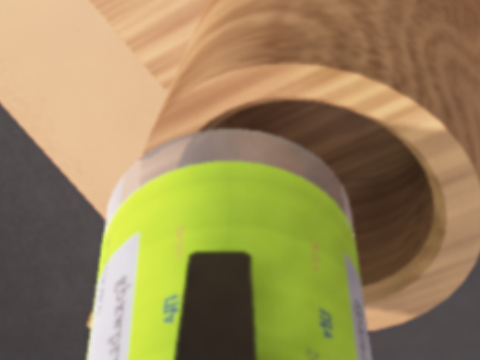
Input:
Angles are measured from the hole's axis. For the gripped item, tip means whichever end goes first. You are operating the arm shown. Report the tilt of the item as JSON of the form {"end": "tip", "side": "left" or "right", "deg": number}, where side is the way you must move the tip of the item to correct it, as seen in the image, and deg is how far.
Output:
{"end": "tip", "side": "right", "deg": 12}
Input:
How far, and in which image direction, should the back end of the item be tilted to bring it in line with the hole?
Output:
12° to the left
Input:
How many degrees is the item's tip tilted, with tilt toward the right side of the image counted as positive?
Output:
-12°
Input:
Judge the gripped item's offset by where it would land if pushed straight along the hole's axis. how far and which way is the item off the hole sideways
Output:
10.2 mm left
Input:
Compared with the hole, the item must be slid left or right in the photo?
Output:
Right
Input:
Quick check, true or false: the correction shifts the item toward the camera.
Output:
True
